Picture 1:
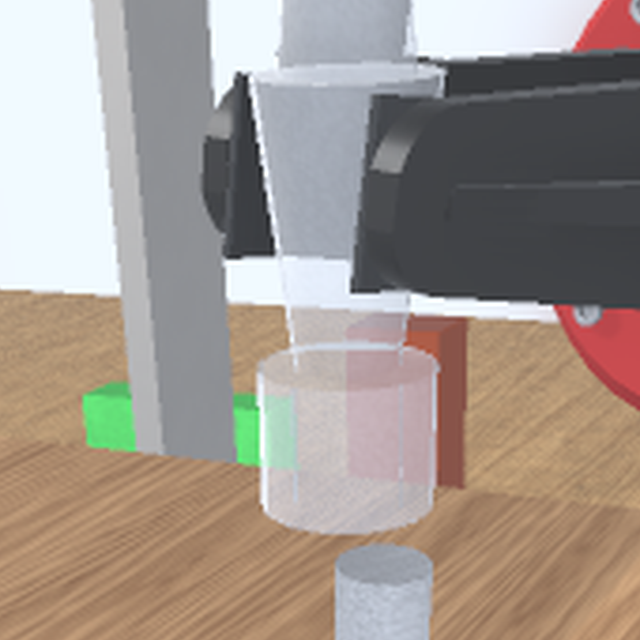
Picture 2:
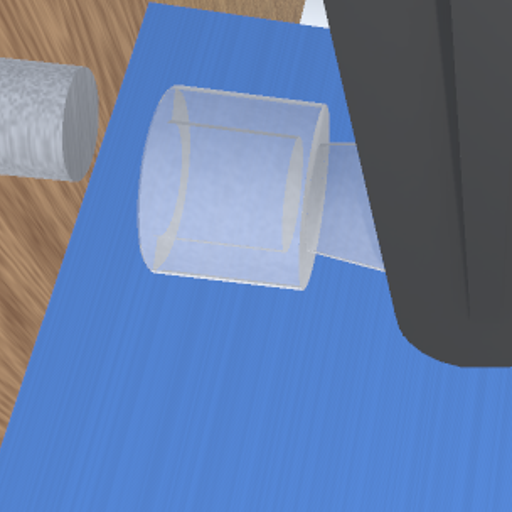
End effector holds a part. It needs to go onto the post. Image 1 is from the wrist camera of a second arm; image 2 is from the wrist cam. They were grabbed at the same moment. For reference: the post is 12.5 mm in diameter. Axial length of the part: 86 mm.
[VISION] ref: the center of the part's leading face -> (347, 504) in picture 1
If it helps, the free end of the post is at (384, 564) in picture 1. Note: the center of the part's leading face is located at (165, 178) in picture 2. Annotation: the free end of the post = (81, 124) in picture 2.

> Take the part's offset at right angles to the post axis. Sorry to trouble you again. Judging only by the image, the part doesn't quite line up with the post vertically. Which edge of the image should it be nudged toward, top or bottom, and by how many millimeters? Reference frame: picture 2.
Top, 5.0 mm
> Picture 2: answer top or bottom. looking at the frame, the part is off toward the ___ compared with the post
bottom
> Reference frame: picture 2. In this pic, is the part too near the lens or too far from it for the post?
Too far
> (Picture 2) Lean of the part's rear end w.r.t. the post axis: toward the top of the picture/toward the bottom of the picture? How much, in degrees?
down, 1°
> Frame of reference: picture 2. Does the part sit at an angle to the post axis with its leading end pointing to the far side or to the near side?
far side
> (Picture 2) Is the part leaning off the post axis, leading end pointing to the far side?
yes
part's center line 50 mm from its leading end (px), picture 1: (346, 35)
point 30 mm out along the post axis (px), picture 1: (394, 322)
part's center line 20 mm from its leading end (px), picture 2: (344, 200)
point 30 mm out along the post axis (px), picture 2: (357, 152)
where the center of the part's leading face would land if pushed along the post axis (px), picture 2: (83, 170)
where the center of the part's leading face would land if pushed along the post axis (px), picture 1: (346, 571)
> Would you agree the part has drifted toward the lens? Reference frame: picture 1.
Yes
